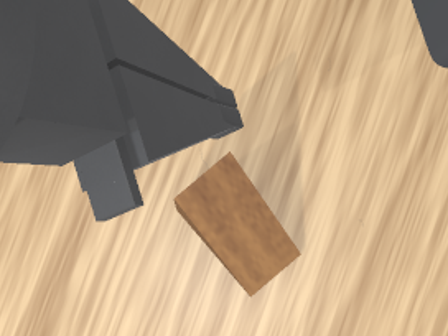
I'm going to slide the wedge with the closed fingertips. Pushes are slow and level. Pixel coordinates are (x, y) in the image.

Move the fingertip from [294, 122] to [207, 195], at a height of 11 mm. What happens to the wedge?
It slides, and turns counterclockwise by about 60° (seen from above).
